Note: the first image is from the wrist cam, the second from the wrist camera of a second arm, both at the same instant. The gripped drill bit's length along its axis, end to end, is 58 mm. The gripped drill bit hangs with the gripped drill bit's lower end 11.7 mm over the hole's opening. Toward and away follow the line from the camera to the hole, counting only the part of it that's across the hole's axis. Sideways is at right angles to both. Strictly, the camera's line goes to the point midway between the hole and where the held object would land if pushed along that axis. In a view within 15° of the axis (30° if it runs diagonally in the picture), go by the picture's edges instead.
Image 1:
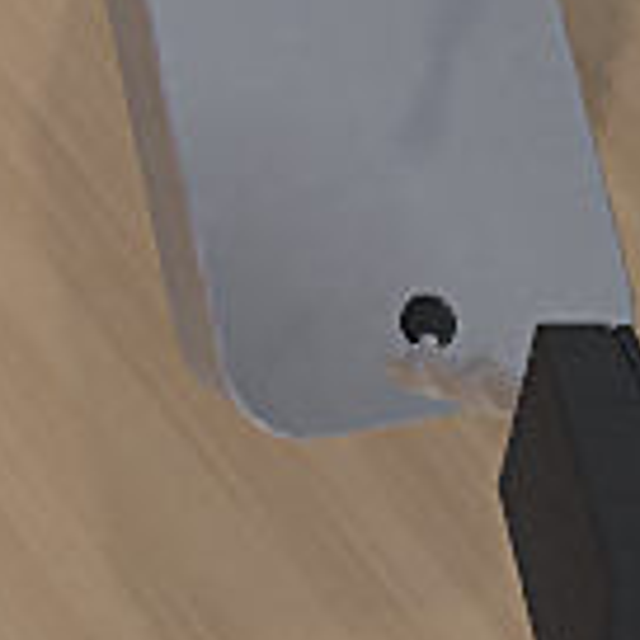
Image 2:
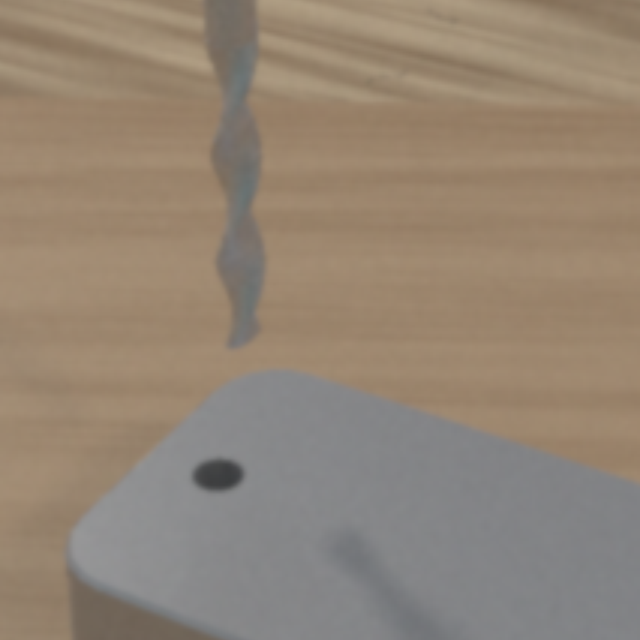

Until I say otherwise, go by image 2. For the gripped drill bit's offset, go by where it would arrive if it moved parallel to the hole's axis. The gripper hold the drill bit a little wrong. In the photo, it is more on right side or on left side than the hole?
Right side

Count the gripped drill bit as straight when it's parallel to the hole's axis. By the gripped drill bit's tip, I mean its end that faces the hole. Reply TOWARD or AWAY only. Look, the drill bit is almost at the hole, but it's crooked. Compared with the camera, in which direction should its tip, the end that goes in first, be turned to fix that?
TOWARD

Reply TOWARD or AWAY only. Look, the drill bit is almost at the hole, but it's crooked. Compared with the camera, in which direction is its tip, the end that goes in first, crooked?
AWAY

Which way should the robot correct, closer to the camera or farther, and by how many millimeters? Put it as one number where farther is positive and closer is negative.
-5 mm

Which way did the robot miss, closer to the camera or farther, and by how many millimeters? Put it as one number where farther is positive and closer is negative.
+5 mm
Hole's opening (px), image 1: (428, 322)
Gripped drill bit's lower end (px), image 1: (405, 358)
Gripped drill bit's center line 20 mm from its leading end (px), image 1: (501, 385)
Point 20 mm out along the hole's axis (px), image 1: (512, 353)
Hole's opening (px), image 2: (218, 474)
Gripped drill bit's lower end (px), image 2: (243, 336)
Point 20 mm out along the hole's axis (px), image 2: (208, 293)
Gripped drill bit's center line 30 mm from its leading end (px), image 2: (232, 58)
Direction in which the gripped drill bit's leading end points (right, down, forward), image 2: [0.03, 0.88, 0.48]
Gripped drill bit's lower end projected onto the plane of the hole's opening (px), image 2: (248, 440)
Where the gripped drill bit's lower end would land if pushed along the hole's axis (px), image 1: (363, 340)
